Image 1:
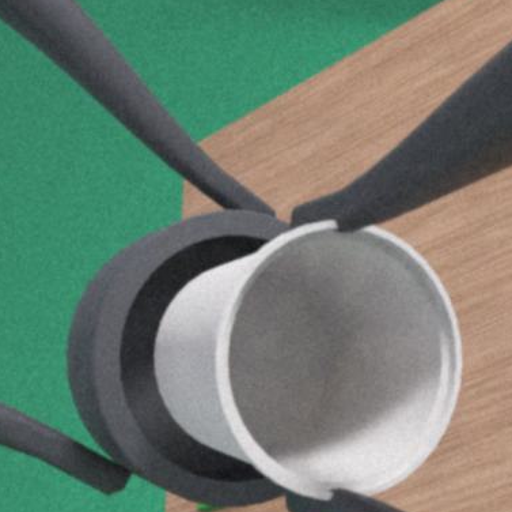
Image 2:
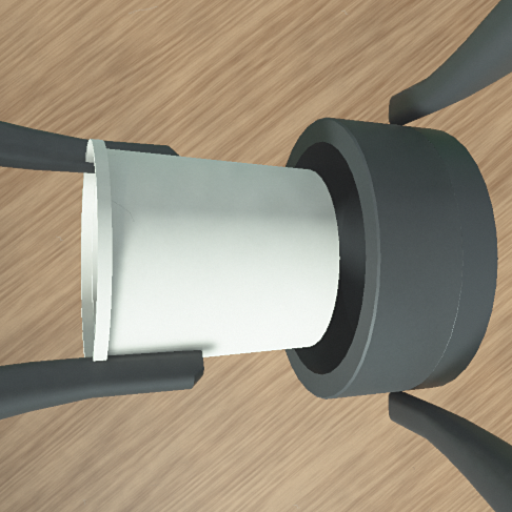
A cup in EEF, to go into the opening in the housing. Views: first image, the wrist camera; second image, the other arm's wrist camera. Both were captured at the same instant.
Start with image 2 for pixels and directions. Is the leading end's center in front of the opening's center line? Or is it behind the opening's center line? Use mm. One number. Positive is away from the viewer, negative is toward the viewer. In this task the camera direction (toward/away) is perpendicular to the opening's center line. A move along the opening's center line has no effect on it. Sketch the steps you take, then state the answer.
Image 2: leading end at [303, 257], opening at [315, 257]
Image 1: leading end at [246, 358], opening at [242, 358]
Let g be the gap along the axis, d the offset away from image 2's camera, and s the offset downward in image 2
s ≈ 0.0 mm
In image 2 it looks 2.4 mm out along the axis: 0.93 g + 0.37 d = 2.4
In image 1 it looks 0.9 mm out along the axis: 0.37 g + 0.81 d + 0.47 s = 0.9
Solving: g = 2.6 mm, d = -0.1 mm
Answer: -0.1
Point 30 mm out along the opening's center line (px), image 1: [307, 359]
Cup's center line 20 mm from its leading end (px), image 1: [289, 359]
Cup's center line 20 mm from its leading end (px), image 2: [207, 257]
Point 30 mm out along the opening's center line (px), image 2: [168, 257]
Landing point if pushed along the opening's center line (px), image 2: [315, 257]
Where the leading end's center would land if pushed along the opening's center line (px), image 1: [242, 358]
